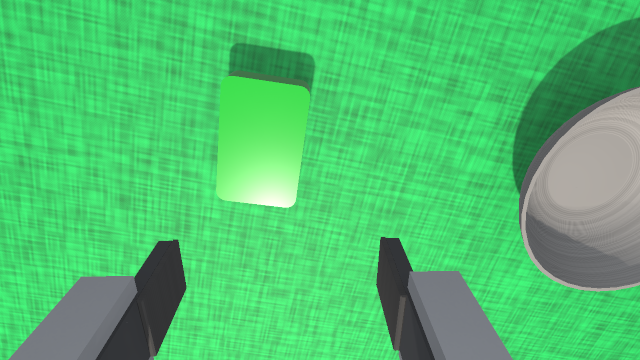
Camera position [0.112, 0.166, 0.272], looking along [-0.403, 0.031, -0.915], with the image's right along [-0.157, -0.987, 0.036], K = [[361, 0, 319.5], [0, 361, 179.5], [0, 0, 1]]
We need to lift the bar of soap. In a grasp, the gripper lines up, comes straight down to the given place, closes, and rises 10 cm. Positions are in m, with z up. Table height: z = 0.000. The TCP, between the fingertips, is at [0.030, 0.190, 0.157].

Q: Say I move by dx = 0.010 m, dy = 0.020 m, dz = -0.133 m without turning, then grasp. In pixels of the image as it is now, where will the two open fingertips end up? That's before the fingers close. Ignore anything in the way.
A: [209, 140] and [314, 140]

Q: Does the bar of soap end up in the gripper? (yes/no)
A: yes
